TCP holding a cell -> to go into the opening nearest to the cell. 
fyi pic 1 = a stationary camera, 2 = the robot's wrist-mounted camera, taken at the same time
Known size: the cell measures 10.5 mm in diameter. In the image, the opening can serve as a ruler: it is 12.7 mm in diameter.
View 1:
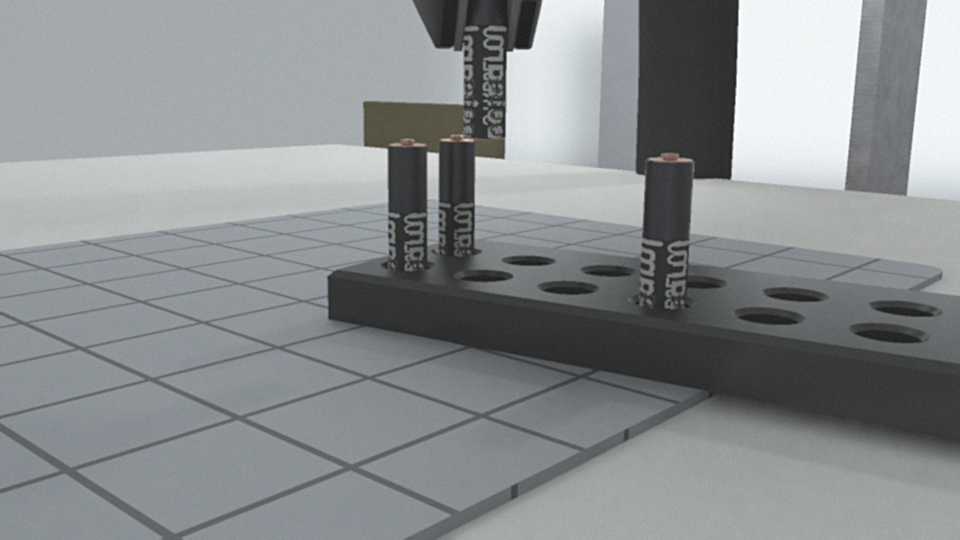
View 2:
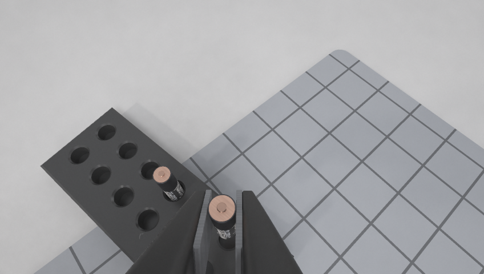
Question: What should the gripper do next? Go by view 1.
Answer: It's lined up and straight, so guide it straight in.
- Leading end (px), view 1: [484, 138]
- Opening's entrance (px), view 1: [483, 275]
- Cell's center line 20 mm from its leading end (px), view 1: [485, 54]
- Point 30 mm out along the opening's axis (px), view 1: [485, 157]
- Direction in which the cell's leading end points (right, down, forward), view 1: [0.00, 0.98, 0.21]
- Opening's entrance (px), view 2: [228, 237]
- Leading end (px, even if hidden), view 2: [226, 228]
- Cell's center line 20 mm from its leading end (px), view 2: [224, 220]
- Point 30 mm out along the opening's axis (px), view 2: [226, 230]
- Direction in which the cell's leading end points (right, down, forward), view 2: [-0.01, 0.46, 0.89]
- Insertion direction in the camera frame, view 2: [0.00, 0.46, 0.89]
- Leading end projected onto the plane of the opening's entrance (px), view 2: [229, 237]
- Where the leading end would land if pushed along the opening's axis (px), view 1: [482, 276]
